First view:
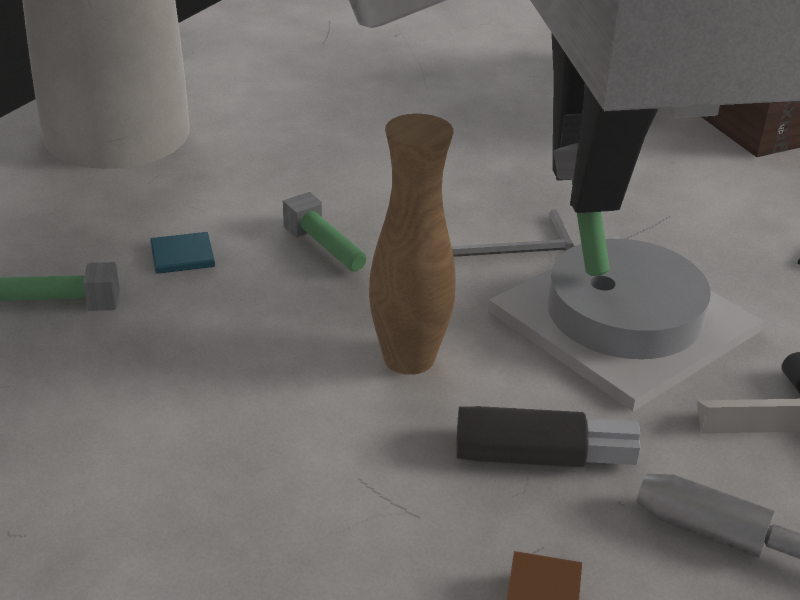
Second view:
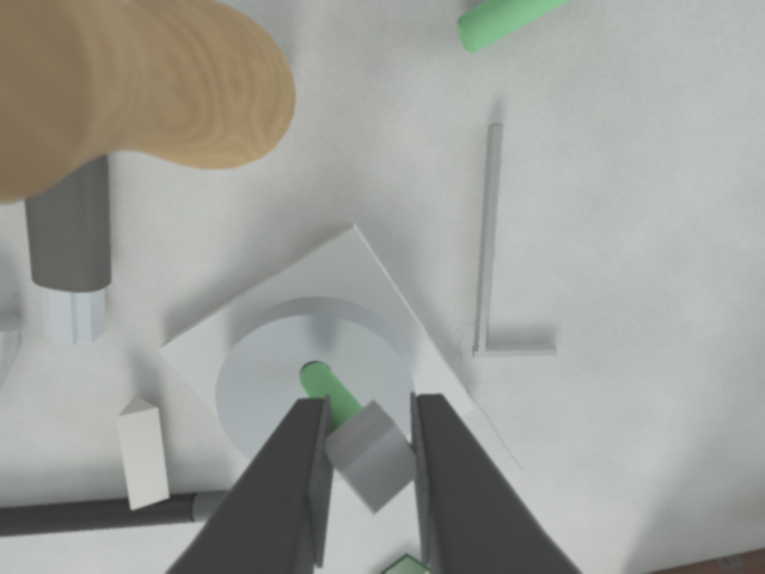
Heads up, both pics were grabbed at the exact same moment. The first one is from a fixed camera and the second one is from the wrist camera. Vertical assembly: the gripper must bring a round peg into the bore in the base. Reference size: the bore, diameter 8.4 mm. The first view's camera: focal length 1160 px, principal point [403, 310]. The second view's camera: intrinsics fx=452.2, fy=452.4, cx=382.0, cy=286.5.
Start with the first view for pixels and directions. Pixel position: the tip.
[598, 273]
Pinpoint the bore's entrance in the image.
[602, 283]
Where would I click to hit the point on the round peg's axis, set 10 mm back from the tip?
[593, 243]
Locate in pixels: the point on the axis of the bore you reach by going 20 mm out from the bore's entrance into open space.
[611, 231]
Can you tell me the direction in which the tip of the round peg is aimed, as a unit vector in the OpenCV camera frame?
[0.19, 0.95, 0.26]
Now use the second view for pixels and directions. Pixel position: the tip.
[314, 376]
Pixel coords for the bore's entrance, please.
[315, 375]
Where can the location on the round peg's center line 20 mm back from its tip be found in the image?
[340, 411]
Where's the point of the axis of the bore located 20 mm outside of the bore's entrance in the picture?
[304, 427]
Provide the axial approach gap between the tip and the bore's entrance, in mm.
3.8 mm
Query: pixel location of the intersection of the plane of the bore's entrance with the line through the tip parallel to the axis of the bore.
[316, 368]
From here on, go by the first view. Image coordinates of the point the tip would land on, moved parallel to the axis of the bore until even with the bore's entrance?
[596, 282]
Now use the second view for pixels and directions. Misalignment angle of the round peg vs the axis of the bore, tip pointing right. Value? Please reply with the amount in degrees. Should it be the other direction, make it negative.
-20
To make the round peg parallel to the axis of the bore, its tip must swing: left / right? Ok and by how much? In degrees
right, 20°
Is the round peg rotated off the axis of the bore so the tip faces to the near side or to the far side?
far side
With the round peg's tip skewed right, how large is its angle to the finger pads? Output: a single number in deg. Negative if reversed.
-23
